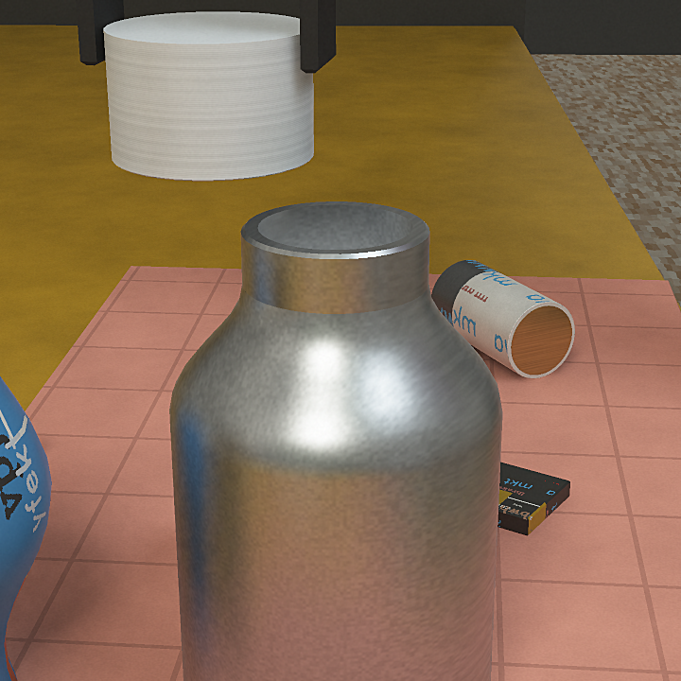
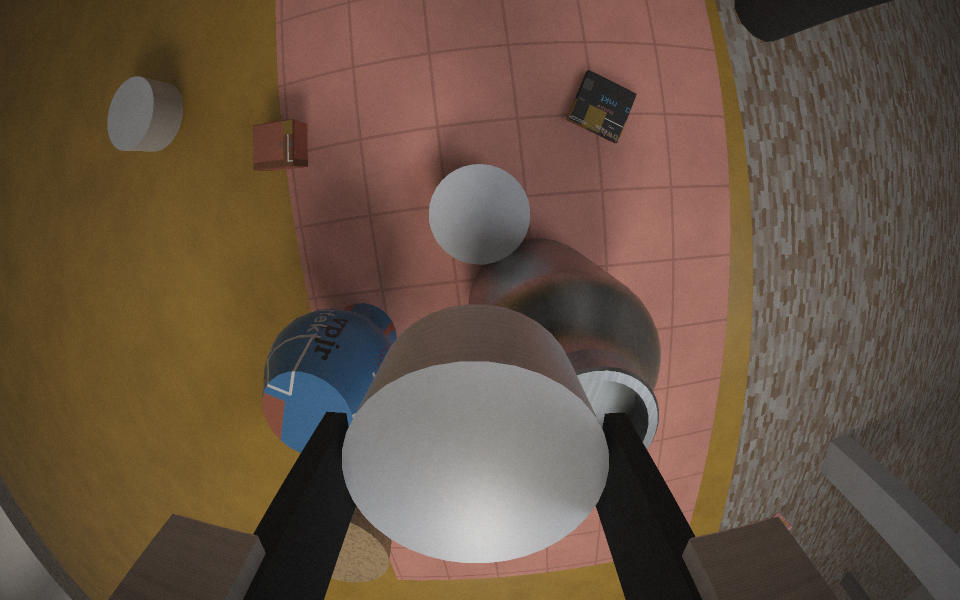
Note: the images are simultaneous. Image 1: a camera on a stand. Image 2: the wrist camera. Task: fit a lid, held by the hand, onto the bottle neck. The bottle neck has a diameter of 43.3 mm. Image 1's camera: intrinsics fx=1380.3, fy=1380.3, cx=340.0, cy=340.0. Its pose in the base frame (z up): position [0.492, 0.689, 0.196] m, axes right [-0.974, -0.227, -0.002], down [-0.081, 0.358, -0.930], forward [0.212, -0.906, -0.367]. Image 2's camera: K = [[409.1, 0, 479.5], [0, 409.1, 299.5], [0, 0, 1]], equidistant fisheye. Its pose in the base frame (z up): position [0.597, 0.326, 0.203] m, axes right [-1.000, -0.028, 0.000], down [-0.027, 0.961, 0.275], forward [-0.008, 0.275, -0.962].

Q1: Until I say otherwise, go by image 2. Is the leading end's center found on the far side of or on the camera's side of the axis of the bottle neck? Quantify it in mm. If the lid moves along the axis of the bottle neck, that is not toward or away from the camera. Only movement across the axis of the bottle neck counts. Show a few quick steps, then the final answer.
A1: Image 2: leading end at [476, 399], bottle neck at [592, 433]
Image 1: leading end at [213, 155], bottle neck at [335, 226]
Let g be the gap along the axis, d the offset away from image 2's camera, and s the offset to the right in image 2
s ≈ -28.0 mm
In image 2 it looks -18.4 mm out along the axis: 0.62 g + 0.77 d + 0.14 s = -18.4
In image 1 it looks 17.3 mm out along the axis: 0.96 g - 0.29 d + 0.02 s = 17.3
Solving: g = 10.4 mm, d = -27.2 mm
=> camera's side, 27.2 mm
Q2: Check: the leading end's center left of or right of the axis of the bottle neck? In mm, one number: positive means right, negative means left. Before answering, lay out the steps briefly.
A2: Leading end at [476, 399], bottle neck at [592, 433]
Gap along the axis ≈ 10.5 mm
Pushed straight on, it lands at [476, 380]
Its miss has a component of 100.5 px left
Scale that way ≈ 3.59 px/mm
Offset = 100.5 / 3.59 = 28.0 mm
=> -28.0
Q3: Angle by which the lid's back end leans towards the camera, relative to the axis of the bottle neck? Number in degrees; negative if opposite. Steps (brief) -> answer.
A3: If it were straight, the lid would be seen about 30° from end-on
It's seen about 30° from end-on
Its back end leans 30 - 30 = 0°
=> 0
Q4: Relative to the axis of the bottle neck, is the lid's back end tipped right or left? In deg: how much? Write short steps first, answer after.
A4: Leading end at [476, 399]
30 mm back along its center line: [475, 480]
If it were straight, that would be at [475, 480]
The difference has a component of 0.0 px left
At about 5.43 px/mm, that's 0.0 / 5.43 = 0.0 mm
Its back end leans asin(0.0 / 30) = 0° that way
=> 0°
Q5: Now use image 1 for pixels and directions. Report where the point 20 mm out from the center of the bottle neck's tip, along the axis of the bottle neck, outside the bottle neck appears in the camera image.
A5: [335, 140]
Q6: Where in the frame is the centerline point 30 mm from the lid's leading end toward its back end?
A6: [208, 30]
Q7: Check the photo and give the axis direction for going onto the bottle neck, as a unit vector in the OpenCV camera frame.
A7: [0.00, 0.93, 0.37]
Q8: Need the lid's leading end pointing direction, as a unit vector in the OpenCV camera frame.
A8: [0.00, 0.93, 0.37]
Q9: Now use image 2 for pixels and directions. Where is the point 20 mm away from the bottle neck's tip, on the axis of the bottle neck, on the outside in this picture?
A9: [610, 476]
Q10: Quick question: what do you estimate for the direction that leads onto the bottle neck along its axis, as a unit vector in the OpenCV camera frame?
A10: [0.00, -0.27, 0.96]
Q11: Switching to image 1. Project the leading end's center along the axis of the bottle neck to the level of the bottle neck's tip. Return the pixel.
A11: [214, 196]
